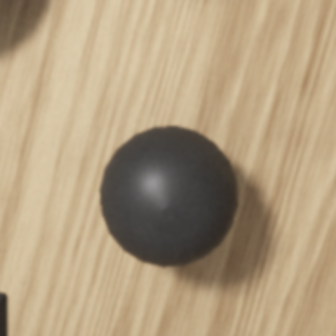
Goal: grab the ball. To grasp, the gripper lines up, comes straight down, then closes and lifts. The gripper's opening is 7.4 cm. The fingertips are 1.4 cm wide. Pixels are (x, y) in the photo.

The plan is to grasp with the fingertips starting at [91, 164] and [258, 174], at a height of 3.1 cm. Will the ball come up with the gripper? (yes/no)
yes
